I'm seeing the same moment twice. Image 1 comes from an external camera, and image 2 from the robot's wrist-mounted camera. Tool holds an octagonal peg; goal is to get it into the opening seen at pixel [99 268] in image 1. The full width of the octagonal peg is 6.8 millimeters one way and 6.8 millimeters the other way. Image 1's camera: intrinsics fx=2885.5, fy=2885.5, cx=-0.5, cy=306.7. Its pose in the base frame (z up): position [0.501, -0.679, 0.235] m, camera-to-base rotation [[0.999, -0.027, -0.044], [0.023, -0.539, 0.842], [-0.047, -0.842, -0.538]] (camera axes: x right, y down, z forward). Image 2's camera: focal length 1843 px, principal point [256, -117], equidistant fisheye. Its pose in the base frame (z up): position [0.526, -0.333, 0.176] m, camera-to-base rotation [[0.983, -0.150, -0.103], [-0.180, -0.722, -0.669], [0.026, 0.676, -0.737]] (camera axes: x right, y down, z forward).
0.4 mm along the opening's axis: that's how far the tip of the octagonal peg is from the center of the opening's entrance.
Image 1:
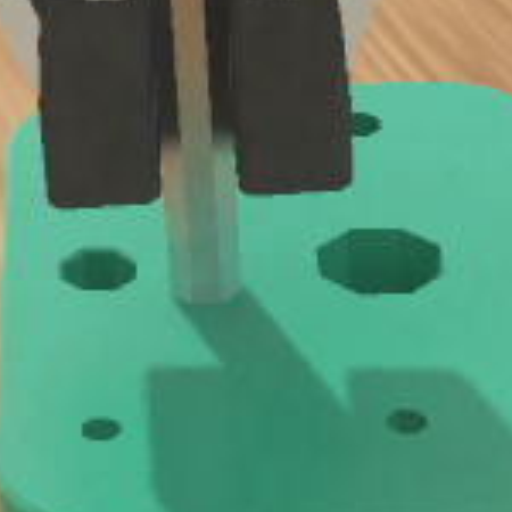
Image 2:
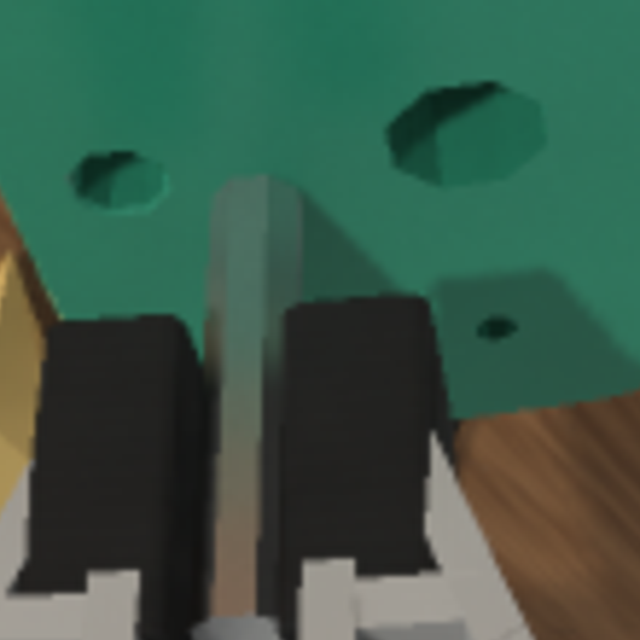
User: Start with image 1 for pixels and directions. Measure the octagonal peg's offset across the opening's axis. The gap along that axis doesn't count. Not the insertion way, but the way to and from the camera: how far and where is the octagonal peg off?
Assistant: 4.1 mm too close to the camera
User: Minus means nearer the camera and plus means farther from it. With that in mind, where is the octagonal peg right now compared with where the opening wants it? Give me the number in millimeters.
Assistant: -4.1 mm
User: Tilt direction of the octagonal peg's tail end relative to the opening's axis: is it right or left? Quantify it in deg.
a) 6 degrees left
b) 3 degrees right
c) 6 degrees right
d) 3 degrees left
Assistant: d
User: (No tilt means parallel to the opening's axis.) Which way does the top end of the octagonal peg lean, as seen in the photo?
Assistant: Left
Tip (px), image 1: [205, 285]
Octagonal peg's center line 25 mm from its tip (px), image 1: [190, 49]
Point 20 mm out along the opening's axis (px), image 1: [93, 85]
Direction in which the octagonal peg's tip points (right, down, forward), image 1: [0.09, 0.86, 0.51]
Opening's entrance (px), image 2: [118, 184]
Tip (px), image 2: [257, 203]
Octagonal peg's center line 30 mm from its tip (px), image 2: [246, 543]
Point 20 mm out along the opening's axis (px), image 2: [112, 405]
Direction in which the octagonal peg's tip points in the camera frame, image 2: [0.03, -0.66, 0.75]
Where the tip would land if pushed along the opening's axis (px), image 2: [257, 200]
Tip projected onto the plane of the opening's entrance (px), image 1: [205, 288]
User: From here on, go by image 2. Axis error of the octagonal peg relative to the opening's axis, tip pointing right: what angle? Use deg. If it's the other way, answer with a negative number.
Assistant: 3
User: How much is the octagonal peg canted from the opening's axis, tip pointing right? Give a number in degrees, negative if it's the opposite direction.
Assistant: 3
